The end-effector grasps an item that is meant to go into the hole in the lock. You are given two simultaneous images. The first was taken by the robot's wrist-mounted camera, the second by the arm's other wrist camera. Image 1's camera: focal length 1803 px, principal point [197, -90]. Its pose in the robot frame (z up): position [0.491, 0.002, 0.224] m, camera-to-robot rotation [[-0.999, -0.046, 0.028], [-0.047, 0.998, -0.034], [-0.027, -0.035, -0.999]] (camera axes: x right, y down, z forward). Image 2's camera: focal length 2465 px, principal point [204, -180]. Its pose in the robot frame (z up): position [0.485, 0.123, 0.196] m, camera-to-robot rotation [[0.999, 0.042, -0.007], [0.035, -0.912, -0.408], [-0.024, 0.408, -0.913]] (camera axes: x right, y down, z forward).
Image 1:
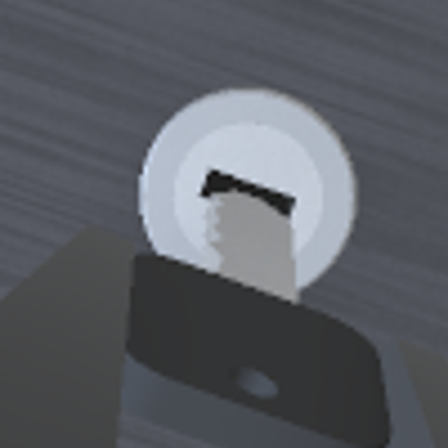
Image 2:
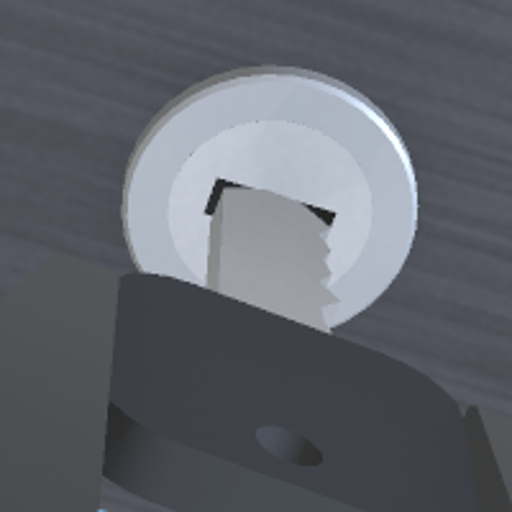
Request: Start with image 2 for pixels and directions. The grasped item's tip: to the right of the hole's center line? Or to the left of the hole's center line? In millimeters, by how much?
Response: 0 mm

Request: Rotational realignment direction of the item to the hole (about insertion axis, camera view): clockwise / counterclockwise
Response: counterclockwise

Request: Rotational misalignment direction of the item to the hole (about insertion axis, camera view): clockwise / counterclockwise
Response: clockwise

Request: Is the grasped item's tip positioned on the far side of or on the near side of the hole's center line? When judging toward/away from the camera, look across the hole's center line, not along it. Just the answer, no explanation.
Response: Near side

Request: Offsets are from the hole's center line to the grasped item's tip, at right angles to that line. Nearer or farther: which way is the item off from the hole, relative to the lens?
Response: Nearer

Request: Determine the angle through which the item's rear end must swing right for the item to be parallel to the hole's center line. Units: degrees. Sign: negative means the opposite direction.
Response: 1

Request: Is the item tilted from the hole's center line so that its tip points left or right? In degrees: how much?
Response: 1 degree right

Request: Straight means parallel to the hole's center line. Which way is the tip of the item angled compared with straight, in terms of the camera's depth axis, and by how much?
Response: Away from the camera, 7°

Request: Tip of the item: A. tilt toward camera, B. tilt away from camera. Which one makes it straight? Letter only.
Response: A
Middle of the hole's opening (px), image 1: [248, 197]
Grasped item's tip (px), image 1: [244, 207]
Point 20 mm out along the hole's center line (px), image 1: [240, 248]
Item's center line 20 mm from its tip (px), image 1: [244, 288]
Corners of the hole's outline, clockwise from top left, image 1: [209, 167], [296, 198], [286, 226], [199, 196]
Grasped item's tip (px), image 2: [275, 212]
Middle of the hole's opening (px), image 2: [270, 212]
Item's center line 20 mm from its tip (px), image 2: [276, 320]
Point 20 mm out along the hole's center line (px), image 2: [280, 355]
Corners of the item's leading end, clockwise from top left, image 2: [264, 189], [299, 201], [285, 235], [251, 222]
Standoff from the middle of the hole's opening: 1 mm
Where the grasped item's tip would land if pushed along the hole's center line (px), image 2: [274, 203]
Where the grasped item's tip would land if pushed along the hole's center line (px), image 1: [244, 204]
